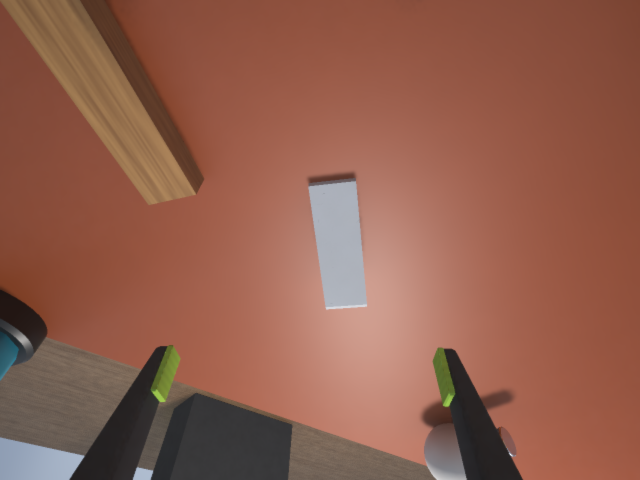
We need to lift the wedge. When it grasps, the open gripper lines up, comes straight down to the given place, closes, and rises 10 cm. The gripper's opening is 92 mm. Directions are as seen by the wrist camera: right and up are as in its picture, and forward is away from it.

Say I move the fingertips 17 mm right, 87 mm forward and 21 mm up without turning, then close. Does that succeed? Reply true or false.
true

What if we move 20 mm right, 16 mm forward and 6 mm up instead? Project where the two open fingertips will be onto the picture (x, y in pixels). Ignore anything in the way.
[243, 322] and [471, 324]
